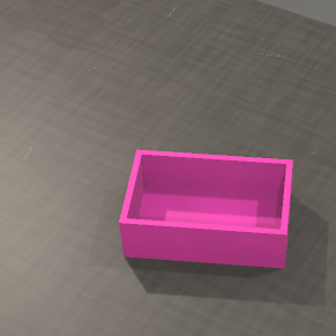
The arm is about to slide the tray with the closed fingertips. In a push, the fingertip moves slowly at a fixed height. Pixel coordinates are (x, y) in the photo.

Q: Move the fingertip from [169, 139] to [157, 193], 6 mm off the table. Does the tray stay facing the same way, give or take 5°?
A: No.
